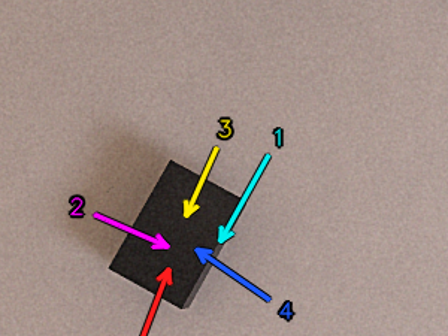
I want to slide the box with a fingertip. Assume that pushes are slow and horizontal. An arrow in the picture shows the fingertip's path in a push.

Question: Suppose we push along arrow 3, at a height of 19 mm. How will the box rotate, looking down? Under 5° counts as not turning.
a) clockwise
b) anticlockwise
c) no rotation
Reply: c
